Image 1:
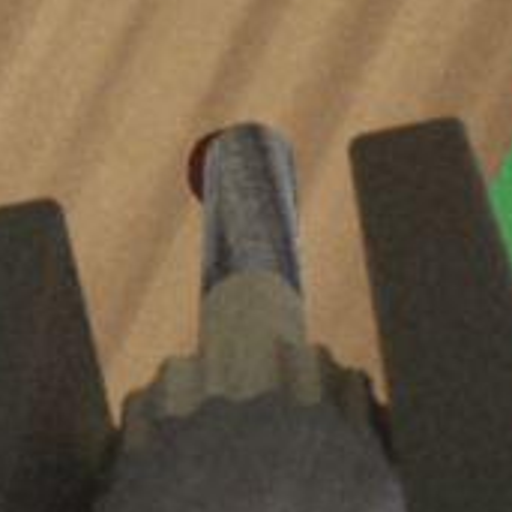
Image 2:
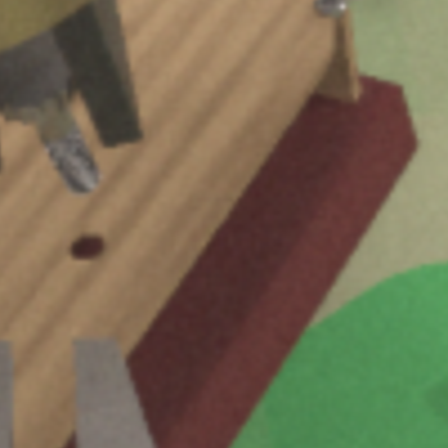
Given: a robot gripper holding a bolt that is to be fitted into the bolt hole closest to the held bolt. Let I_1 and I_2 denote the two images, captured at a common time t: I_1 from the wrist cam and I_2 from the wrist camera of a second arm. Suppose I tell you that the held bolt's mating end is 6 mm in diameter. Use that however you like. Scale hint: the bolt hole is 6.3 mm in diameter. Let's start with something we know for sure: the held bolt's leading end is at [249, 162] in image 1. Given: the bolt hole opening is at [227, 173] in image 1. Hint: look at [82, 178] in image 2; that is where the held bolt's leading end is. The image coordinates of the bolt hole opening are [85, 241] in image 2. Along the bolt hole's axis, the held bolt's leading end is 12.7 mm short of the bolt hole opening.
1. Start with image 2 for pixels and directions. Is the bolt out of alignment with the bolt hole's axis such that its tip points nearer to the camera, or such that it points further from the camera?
further

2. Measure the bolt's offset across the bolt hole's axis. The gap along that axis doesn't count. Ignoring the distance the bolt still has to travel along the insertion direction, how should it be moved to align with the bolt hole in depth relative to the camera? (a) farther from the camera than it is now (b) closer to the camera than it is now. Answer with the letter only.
b

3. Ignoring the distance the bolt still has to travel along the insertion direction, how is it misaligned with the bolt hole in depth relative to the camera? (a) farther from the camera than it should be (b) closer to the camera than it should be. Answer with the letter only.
a

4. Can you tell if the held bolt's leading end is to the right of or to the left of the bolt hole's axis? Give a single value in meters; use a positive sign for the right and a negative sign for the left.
+0.0026
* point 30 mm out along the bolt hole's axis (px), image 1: [201, 227]
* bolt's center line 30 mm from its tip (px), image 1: [254, 421]
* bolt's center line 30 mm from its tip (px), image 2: [39, 92]
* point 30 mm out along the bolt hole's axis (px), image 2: [41, 110]
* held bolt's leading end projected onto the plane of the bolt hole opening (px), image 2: [99, 231]
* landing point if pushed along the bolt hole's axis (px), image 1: [255, 146]

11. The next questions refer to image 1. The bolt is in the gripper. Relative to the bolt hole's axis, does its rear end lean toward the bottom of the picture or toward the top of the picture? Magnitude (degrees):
down, 19 degrees

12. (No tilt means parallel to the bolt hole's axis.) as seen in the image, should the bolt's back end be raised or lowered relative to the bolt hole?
it should be raised.

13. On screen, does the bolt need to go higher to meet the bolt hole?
No

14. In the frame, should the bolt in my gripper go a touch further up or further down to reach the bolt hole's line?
down
